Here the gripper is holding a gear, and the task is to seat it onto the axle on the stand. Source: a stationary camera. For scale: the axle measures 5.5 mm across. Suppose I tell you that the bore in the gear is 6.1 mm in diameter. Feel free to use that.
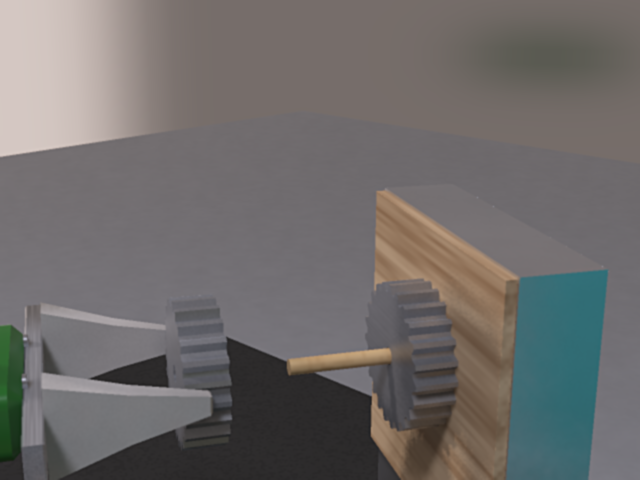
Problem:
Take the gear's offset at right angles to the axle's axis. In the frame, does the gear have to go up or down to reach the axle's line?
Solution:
It has to go down in the frame.

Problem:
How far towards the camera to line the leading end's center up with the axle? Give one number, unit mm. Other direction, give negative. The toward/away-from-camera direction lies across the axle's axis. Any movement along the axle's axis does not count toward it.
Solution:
13

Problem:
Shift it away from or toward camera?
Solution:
Toward
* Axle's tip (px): (288, 367)
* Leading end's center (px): (217, 368)
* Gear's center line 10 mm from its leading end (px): (189, 372)
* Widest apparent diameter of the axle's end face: 16 px
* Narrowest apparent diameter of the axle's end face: 4 px
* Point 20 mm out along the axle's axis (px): (230, 373)
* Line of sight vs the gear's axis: 81 degrees
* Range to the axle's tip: 32.8 cm
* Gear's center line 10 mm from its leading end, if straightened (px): (189, 372)
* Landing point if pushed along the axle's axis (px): (280, 362)
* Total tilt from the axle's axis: 0 degrees
